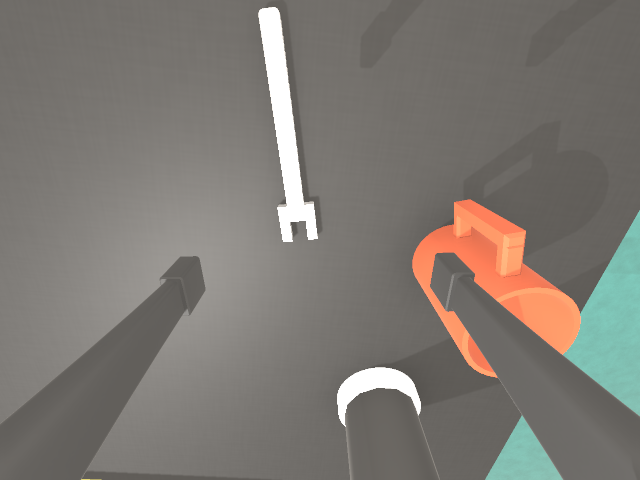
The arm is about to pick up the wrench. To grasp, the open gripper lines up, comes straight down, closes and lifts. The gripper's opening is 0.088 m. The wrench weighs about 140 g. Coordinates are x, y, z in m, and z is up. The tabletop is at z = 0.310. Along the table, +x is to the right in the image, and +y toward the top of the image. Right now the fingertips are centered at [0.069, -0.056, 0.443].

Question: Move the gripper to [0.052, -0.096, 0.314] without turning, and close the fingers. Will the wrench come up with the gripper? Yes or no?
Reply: Yes
